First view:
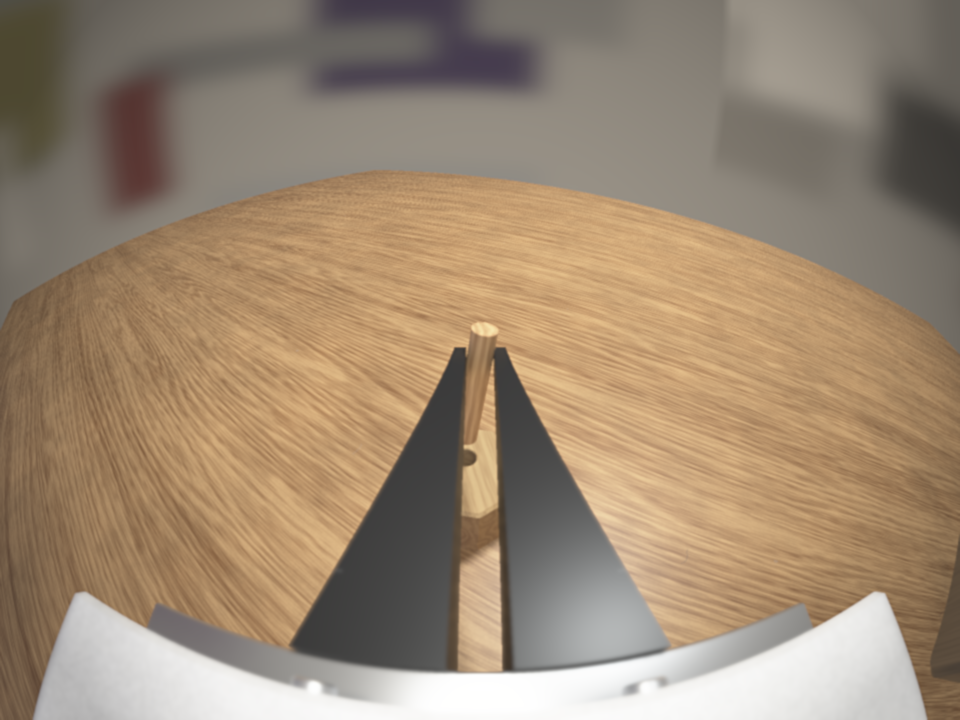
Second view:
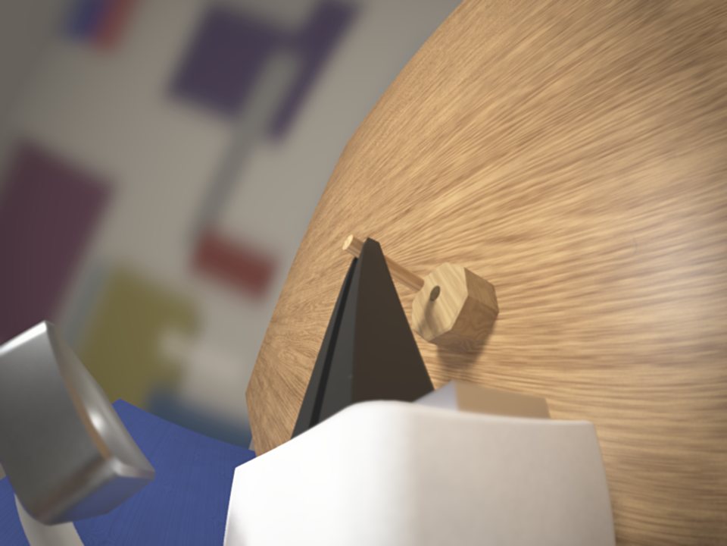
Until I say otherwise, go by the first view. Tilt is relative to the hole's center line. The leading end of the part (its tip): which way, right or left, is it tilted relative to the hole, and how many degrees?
Left, 6°
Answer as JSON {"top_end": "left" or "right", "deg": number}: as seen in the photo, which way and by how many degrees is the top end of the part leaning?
{"top_end": "right", "deg": 6}
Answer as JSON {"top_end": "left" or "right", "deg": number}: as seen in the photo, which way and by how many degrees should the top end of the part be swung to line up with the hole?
{"top_end": "left", "deg": 6}
